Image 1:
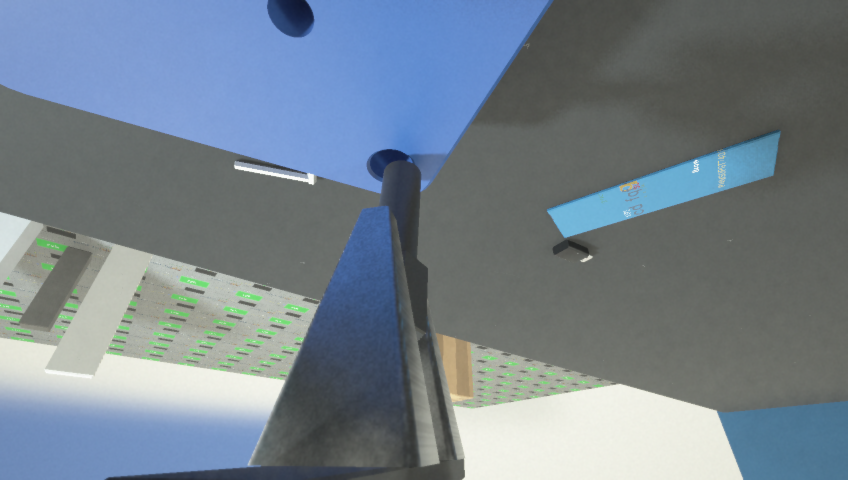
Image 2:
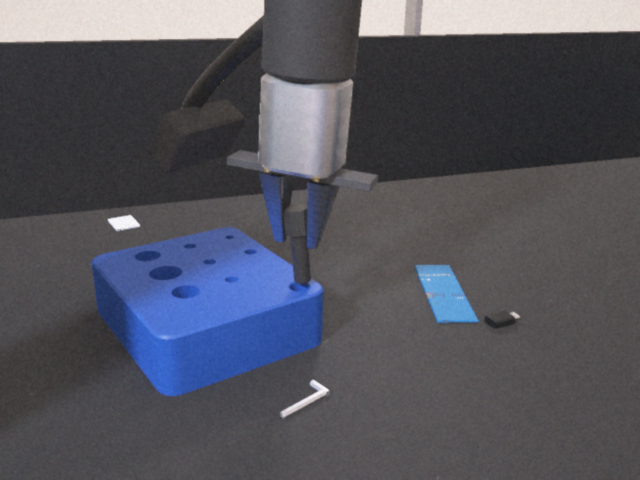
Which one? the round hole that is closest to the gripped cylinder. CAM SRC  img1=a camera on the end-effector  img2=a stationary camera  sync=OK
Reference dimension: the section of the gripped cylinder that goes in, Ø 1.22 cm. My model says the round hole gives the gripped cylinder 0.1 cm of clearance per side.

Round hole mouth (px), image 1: x=391, y=167
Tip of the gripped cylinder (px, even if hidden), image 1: x=402, y=173
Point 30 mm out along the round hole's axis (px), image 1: x=384, y=244
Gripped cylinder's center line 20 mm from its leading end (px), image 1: x=398, y=219
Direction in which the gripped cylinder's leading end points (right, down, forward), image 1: [0.03, -0.78, 0.62]
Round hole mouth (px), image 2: x=299, y=286
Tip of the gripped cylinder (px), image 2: x=302, y=281
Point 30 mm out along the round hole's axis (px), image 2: x=299, y=248
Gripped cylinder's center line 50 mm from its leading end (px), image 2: x=296, y=215
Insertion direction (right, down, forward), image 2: [-0.02, 0.92, 0.39]
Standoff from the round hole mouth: 2.6 mm
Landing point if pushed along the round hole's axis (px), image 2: x=302, y=284
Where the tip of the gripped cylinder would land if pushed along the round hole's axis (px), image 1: x=403, y=167

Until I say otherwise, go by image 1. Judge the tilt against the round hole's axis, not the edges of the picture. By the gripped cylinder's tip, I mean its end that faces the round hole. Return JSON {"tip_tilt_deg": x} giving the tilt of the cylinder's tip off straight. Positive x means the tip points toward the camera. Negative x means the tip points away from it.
{"tip_tilt_deg": -5}

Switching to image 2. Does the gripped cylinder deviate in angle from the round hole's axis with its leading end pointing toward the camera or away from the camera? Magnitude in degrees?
Toward, 2°

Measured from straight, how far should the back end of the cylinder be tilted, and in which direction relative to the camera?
2°, toward the camera

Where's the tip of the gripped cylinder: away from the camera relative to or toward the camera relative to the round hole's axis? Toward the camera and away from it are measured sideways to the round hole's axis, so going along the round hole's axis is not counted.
Away

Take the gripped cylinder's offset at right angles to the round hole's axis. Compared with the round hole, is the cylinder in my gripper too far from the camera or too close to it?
It's too far from the camera.
